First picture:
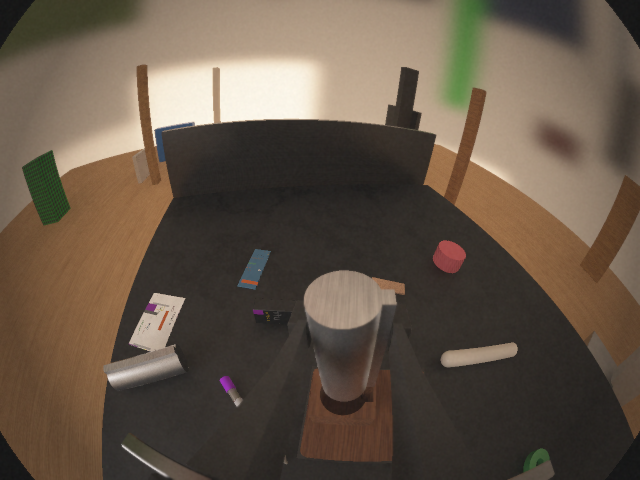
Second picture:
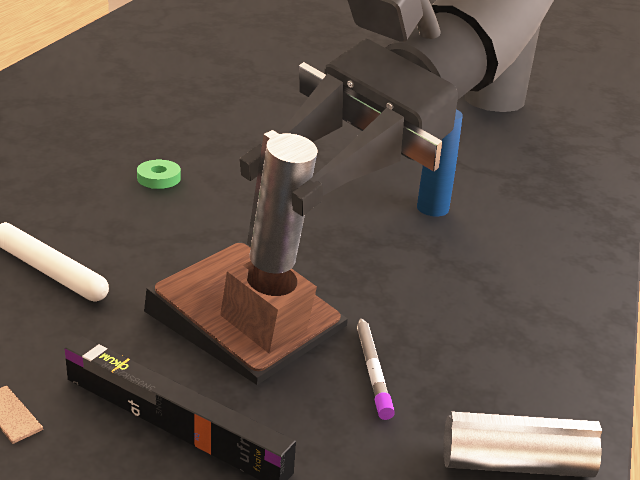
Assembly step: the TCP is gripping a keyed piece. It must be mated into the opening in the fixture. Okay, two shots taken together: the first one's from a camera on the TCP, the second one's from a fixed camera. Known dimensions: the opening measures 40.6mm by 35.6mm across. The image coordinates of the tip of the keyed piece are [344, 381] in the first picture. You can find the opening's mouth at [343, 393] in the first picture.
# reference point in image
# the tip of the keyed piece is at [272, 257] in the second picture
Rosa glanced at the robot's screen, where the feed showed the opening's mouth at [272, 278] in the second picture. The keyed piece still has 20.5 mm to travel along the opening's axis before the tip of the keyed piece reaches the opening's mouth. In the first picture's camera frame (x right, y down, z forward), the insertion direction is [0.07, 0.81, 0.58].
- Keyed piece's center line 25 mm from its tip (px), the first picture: [344, 366]
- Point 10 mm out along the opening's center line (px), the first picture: [343, 390]
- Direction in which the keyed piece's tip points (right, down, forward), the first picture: [0.08, 0.83, 0.55]
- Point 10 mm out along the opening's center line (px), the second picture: [274, 267]
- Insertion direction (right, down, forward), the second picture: [-0.18, 0.79, 0.59]
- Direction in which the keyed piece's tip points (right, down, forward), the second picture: [-0.17, 0.76, 0.63]
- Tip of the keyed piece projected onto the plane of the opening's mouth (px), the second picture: [268, 280]
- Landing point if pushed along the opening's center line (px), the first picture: [344, 389]

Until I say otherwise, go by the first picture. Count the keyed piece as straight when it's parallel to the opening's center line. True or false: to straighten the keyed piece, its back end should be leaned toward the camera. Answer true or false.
true

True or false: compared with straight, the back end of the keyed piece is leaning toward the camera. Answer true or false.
false

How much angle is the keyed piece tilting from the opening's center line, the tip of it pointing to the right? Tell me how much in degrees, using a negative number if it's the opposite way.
1

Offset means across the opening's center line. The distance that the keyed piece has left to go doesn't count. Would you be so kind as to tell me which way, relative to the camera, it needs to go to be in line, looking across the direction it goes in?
Toward the camera

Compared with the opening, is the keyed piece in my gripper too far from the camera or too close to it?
It's too far from the camera.
